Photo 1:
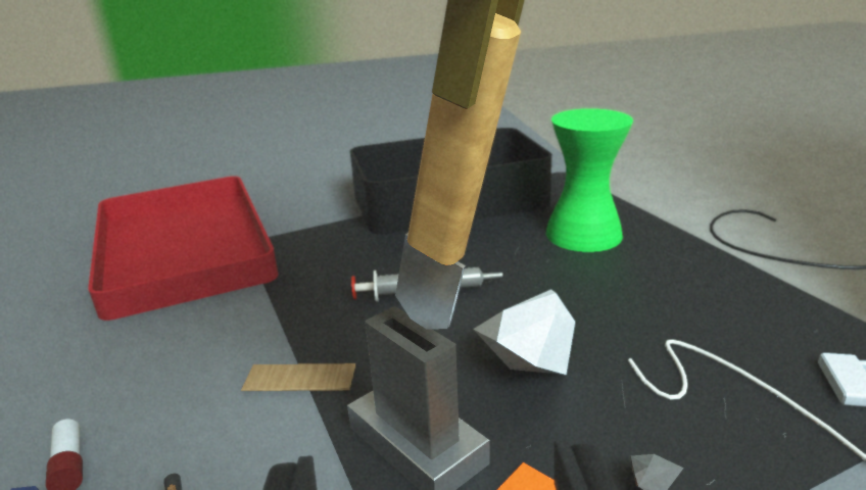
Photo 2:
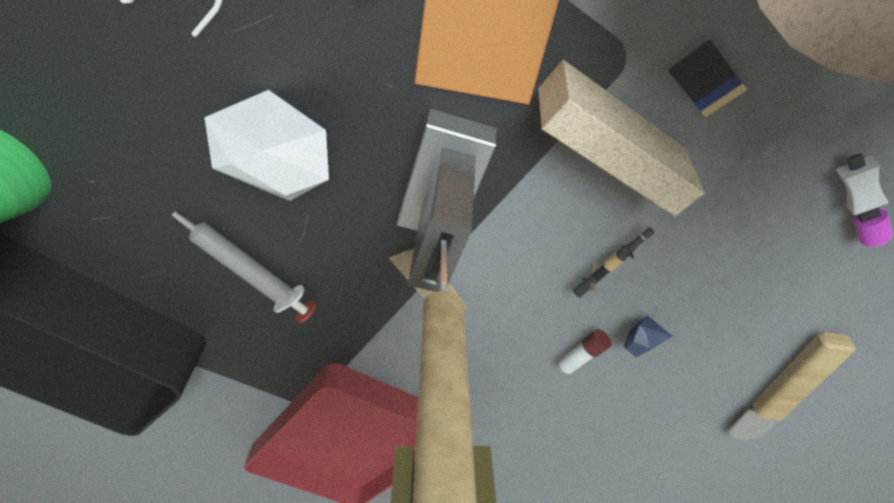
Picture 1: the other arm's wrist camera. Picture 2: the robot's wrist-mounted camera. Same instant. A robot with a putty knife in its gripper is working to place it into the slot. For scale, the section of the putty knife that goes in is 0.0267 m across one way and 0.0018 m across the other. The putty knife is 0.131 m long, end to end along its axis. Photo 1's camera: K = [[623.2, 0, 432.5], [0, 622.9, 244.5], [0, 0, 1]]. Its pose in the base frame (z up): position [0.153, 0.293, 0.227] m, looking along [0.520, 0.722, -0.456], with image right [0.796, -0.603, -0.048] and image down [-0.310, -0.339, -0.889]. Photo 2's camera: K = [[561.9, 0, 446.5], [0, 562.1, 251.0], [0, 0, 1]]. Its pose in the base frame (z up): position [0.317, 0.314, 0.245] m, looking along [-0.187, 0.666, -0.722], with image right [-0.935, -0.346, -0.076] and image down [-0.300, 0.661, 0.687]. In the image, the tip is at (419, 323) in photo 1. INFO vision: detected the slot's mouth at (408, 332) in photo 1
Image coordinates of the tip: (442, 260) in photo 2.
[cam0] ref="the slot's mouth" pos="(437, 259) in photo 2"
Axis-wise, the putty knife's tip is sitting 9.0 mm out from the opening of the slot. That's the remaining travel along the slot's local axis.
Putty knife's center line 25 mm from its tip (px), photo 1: (428, 281)
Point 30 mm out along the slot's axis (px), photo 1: (404, 272)
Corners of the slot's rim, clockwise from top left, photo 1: (382, 321), (392, 316), (436, 344), (426, 350)
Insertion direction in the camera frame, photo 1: [0.05, 0.89, 0.46]
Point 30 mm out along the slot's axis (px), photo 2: (431, 311)
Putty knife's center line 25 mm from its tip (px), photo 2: (442, 291)
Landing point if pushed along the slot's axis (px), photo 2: (444, 246)
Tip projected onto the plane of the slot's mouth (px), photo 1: (420, 341)
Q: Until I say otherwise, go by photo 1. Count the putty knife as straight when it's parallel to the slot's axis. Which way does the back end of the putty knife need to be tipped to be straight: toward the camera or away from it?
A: The back end needs to be tipped away from the camera.
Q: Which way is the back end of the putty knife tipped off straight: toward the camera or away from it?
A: The back end is tipped toward the camera.
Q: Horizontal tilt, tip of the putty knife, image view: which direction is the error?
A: Left
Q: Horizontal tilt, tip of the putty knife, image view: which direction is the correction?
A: Right
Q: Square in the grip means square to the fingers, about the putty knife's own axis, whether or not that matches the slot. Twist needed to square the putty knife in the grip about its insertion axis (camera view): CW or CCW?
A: CCW
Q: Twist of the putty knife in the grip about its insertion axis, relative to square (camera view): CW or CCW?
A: CW
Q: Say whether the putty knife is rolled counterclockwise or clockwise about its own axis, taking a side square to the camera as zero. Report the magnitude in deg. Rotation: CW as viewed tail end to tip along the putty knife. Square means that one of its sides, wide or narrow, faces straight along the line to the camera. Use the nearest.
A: 27° clockwise
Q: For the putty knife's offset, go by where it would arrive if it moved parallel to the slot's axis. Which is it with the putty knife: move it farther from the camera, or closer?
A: Move it farther from the camera, 7 mm.
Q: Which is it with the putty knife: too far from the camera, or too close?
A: Too close to the camera, 7 mm.
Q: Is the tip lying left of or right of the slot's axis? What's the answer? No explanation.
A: Right
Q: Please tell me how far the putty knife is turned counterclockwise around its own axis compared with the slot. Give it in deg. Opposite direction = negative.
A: +14
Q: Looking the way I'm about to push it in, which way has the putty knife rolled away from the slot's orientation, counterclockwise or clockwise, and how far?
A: Counterclockwise, 14°.
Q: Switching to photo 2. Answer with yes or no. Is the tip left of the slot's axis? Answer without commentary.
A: No
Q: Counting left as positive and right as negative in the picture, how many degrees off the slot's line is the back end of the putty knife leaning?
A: -3°
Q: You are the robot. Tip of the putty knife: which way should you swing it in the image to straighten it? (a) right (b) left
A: a
